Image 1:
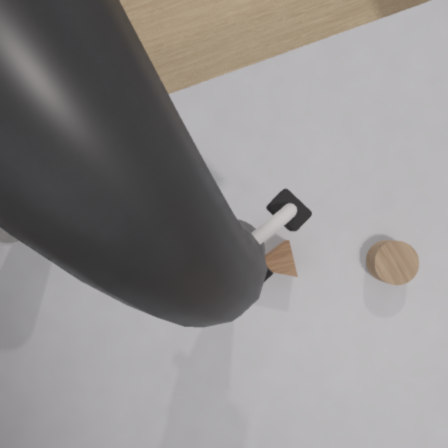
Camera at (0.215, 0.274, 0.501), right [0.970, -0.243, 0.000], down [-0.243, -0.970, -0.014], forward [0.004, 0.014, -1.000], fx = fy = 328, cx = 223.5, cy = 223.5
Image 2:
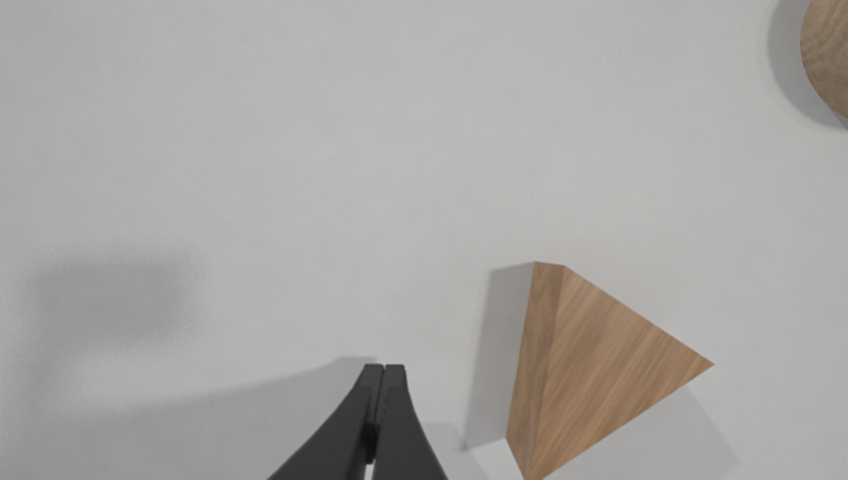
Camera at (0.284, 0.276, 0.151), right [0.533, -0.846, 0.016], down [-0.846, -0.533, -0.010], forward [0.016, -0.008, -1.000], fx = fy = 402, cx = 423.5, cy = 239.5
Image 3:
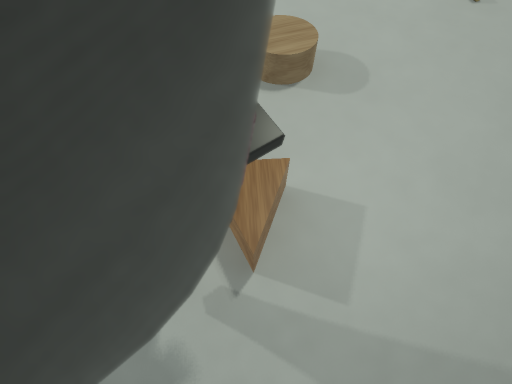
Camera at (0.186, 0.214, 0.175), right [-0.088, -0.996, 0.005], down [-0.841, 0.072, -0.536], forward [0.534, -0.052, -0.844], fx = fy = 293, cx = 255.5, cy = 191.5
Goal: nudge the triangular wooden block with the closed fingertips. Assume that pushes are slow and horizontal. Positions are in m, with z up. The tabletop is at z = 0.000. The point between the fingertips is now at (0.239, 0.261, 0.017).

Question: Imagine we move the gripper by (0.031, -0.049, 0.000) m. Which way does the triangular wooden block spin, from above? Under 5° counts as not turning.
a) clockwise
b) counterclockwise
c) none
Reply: b
